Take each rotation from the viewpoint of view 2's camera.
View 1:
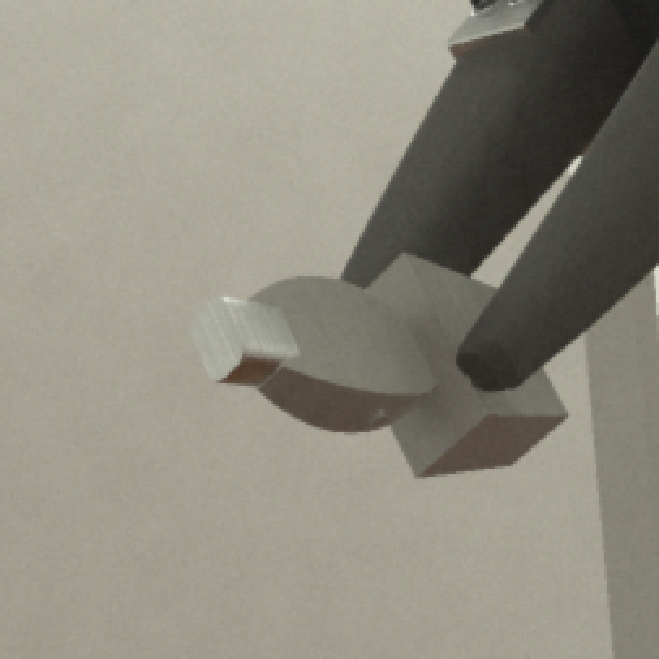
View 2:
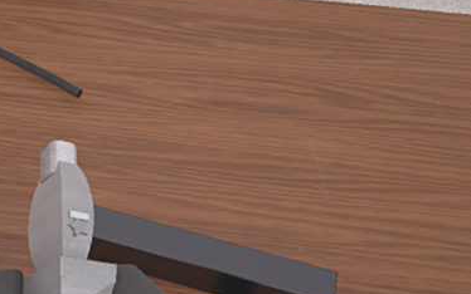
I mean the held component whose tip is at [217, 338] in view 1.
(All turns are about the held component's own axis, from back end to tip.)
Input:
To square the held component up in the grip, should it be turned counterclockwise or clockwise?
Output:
counterclockwise
